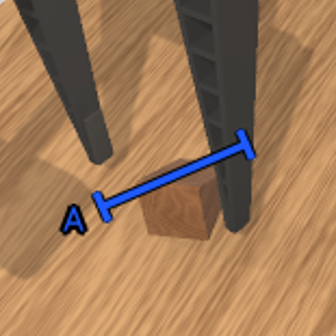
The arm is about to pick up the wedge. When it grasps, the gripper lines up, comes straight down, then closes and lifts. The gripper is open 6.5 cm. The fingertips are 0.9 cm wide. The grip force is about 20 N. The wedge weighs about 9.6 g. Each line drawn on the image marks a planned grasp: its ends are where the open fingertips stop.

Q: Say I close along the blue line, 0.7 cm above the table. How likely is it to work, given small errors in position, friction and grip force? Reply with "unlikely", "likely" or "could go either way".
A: unlikely
